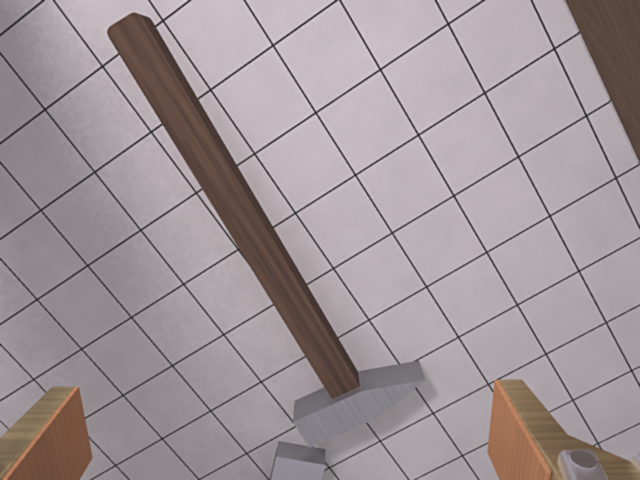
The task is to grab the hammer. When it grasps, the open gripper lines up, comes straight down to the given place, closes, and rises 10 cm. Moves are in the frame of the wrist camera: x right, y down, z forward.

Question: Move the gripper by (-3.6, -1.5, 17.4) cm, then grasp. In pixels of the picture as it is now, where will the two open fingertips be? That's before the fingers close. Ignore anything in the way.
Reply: (159, 292) and (331, 289)

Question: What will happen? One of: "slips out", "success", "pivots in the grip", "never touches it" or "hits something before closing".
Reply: success

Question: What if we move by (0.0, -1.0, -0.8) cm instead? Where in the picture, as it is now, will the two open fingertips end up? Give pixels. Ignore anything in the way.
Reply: (71, 391) and (501, 385)

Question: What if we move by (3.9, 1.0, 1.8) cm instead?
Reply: (250, 434) and (604, 429)

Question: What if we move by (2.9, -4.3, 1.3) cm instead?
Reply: (212, 251) and (579, 245)

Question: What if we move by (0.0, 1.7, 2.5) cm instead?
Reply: (125, 450) and (462, 445)
